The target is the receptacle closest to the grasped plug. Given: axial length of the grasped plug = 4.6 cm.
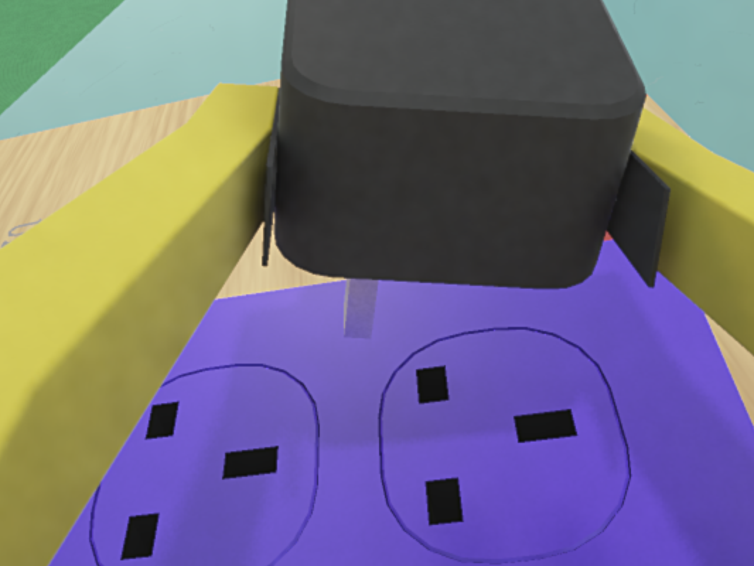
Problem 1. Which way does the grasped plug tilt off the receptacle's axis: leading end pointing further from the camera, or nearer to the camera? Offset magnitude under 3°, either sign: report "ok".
ok
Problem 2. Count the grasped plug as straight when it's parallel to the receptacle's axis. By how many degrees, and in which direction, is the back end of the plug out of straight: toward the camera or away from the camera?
2°, toward the camera
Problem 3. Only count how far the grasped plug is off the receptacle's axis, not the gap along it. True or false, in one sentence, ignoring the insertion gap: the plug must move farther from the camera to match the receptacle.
False, it must not move farther from the camera.
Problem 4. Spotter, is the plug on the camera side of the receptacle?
No
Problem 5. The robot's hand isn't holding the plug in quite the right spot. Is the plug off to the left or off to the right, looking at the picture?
It's off to the left.
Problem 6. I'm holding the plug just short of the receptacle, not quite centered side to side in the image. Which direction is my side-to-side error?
Leftward.
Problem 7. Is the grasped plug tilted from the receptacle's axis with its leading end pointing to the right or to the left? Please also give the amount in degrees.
left, 16°
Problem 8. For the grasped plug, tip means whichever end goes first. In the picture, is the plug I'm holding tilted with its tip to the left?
Yes
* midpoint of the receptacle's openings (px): (497,431)
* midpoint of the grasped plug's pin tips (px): (415,275)
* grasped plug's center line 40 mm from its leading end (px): (449,60)
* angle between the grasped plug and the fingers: 71°
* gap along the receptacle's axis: 22.9 mm
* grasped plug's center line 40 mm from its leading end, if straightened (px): (367,63)
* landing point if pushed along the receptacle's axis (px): (437,372)
